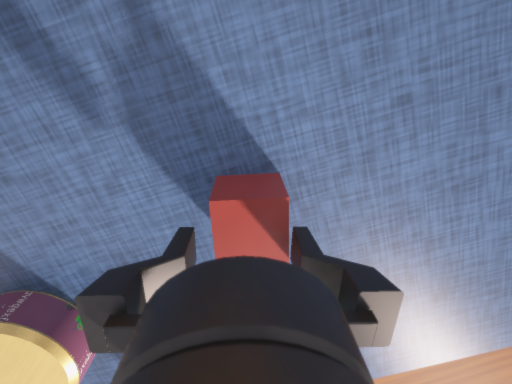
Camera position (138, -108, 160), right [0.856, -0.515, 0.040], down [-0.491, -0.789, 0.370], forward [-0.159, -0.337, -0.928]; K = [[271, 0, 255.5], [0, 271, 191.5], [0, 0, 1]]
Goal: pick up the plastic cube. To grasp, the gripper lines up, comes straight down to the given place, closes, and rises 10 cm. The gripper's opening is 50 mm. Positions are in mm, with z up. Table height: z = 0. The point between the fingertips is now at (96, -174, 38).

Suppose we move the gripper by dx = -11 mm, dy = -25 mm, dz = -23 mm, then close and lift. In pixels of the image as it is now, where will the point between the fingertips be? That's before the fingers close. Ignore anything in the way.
(250, 260)

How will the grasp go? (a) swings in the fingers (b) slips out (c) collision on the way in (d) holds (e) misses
e

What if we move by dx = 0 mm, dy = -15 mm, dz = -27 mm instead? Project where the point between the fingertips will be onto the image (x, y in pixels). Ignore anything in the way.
(256, 238)

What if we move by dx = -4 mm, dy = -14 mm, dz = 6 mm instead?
(251, 271)

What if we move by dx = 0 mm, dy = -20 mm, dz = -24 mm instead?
(260, 245)

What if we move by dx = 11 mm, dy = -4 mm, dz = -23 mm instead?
(263, 218)
